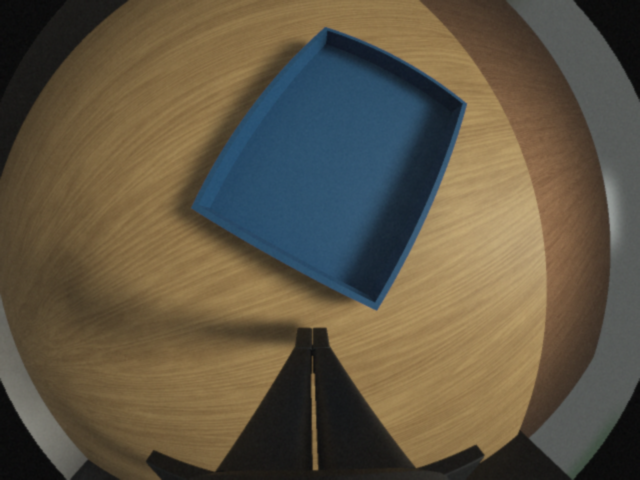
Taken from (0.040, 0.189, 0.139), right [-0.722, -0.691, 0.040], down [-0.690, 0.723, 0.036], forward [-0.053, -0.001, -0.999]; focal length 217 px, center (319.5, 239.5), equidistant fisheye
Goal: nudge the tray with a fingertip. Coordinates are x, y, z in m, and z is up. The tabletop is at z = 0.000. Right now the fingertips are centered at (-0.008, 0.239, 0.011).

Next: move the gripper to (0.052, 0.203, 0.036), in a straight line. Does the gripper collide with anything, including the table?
No.

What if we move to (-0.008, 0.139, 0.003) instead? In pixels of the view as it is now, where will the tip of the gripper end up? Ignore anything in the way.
(413, 228)

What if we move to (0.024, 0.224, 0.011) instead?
(290, 292)

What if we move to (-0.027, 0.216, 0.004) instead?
(355, 328)

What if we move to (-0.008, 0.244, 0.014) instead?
(306, 347)
